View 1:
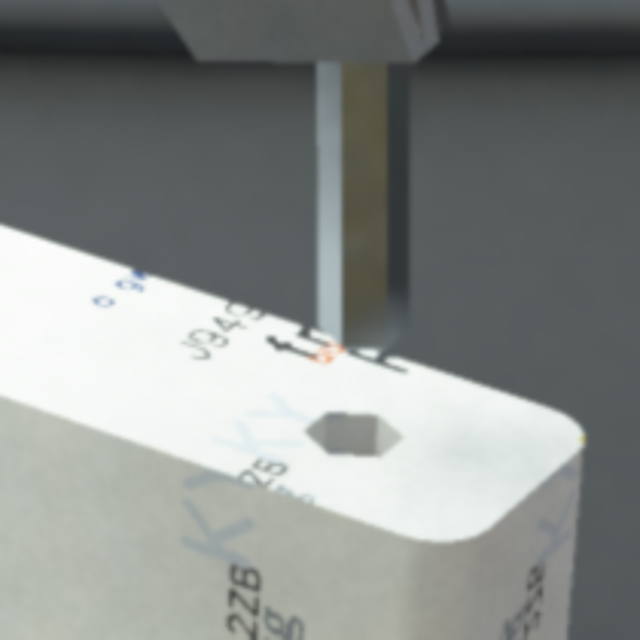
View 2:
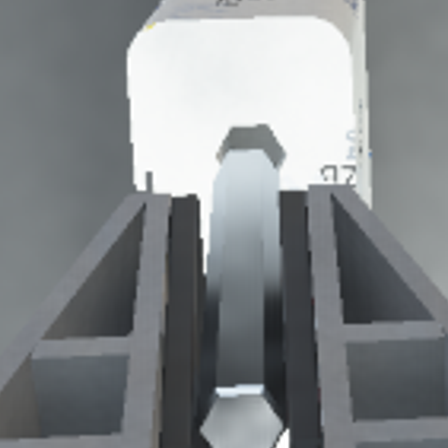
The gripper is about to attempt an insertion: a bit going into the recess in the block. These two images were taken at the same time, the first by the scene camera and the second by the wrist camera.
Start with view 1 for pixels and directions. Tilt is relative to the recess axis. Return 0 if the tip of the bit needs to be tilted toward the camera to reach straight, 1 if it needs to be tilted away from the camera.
0

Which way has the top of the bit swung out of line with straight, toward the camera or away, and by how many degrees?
Toward the camera, 4.6°

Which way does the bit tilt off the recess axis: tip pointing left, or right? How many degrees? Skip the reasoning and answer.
3.5° right

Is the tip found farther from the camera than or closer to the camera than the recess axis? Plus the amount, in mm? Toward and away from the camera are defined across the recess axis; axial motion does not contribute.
1 mm closer
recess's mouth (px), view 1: (353, 434)
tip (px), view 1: (364, 331)
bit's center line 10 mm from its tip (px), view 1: (363, 188)
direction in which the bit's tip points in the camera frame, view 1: [0.05, 0.90, 0.43]
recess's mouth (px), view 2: (251, 155)
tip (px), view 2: (246, 177)
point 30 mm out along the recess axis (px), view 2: (204, 285)
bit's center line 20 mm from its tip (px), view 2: (245, 269)
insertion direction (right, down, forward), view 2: [0.09, -0.21, 0.97]
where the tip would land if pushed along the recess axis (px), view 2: (256, 150)
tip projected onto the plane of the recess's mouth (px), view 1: (356, 439)

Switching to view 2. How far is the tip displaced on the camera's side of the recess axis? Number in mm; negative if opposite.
1
